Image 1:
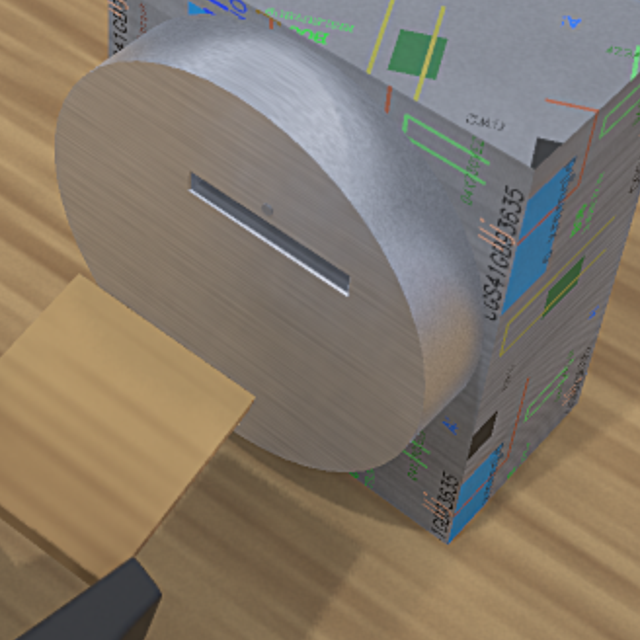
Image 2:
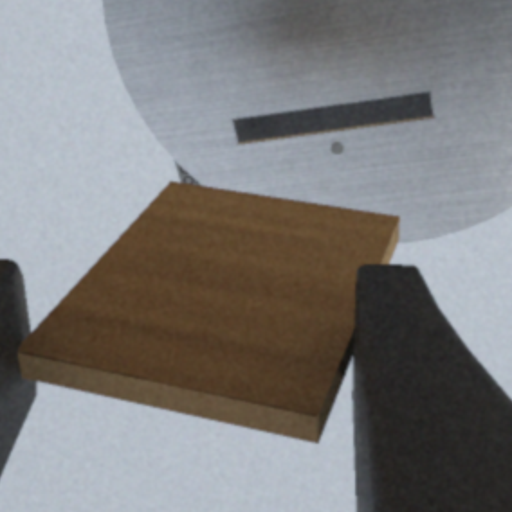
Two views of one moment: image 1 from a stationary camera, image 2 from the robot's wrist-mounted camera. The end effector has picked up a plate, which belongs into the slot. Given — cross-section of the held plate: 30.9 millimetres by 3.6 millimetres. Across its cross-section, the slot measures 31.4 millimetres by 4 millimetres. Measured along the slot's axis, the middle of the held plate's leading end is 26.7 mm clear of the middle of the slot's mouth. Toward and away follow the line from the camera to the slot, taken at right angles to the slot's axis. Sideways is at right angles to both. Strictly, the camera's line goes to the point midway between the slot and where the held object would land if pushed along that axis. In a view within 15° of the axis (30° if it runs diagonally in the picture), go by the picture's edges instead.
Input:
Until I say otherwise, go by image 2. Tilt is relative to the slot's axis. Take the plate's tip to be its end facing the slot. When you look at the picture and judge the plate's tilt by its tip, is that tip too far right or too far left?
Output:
The tip is too far right.
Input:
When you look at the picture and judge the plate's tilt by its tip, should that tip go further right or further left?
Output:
The tip should go further left.
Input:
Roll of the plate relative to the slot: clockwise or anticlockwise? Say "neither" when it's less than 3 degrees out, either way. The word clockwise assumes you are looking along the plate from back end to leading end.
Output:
clockwise
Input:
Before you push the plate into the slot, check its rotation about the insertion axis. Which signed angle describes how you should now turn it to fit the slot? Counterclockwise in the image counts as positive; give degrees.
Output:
+13°
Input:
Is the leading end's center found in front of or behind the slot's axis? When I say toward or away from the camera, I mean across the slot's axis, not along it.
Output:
behind
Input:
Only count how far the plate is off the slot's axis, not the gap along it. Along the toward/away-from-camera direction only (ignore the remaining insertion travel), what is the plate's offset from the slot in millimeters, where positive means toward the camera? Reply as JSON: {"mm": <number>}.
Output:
{"mm": -2}
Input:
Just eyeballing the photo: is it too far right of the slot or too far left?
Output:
It's too far left.
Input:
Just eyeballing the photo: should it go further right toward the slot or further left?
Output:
It should go further right.
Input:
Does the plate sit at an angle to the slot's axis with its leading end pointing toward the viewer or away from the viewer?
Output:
toward
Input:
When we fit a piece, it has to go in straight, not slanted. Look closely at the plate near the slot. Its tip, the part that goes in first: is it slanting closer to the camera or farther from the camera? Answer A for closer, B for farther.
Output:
A
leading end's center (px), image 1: [164, 339]
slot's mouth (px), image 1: [266, 231]
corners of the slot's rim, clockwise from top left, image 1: [190, 172], [348, 276], [346, 294], [189, 190]
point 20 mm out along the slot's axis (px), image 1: [178, 305]
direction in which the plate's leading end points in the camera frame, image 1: [0.56, -0.57, 0.61]
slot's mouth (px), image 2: [331, 118]
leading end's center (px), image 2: [282, 209]
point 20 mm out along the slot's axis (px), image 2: [312, 176]
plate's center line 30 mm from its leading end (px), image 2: [186, 356]
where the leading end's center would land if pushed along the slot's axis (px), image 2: [311, 126]
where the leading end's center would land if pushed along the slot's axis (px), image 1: [283, 238]
